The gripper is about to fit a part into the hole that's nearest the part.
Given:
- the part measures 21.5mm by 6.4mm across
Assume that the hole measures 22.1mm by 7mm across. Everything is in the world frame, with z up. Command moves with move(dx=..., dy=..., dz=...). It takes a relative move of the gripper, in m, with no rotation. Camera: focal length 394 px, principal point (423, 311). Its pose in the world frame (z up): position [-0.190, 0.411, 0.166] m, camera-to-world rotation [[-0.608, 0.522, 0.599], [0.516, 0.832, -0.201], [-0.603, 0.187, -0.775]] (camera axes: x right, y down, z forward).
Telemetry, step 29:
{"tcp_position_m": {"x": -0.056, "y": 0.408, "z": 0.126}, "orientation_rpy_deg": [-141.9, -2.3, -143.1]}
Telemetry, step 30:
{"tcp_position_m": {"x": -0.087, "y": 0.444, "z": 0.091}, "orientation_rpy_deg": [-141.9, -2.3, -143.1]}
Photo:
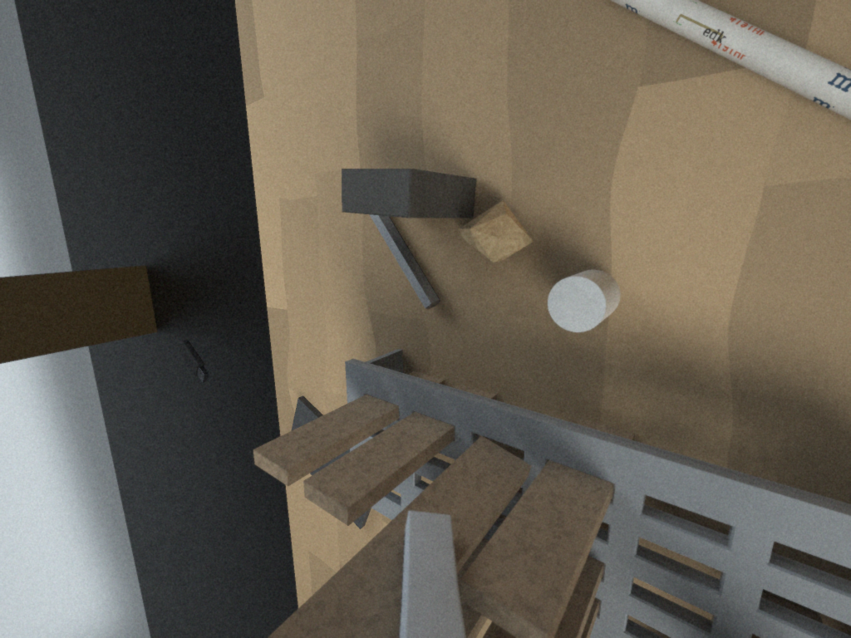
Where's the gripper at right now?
{"x": -0.087, "y": 0.444, "z": 0.091}
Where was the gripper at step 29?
{"x": -0.056, "y": 0.408, "z": 0.126}
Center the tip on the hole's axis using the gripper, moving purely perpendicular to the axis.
move(dx=0.002, dy=-0.003, dz=0.000)
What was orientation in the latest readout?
[-141.9, -2.3, -143.1]
